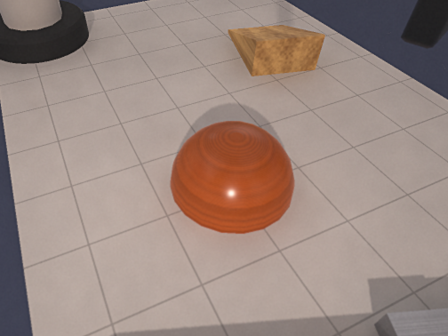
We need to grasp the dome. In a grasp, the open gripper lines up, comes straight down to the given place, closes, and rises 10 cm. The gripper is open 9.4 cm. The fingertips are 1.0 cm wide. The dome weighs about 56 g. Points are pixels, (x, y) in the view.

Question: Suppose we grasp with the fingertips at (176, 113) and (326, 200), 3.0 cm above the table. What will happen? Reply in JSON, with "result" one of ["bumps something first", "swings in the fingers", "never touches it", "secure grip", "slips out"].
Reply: {"result": "slips out"}
